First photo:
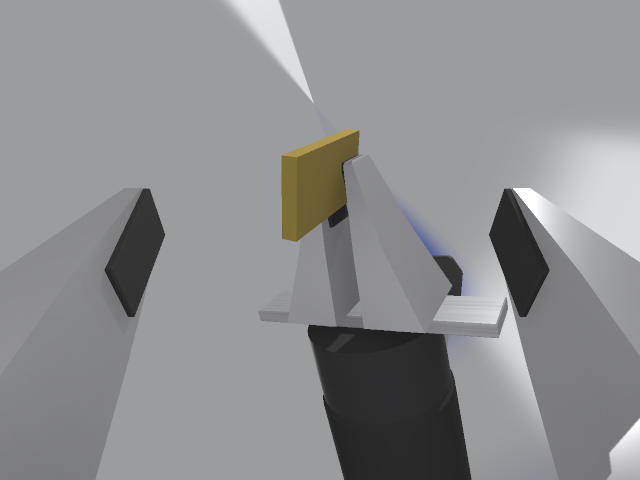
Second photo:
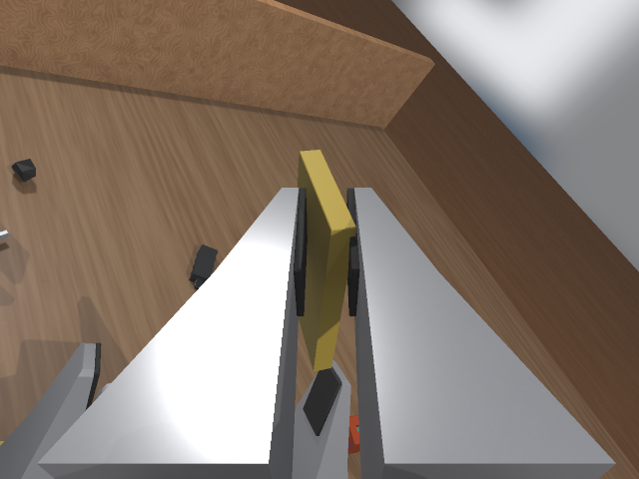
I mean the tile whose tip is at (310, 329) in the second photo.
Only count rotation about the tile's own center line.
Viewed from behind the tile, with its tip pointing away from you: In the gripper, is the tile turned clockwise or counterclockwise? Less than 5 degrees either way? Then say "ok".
counterclockwise
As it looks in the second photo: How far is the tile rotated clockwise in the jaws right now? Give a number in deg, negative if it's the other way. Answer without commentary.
-16
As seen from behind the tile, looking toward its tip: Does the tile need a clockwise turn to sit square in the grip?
yes
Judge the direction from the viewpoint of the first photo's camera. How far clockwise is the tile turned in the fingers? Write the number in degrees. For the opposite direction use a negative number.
16
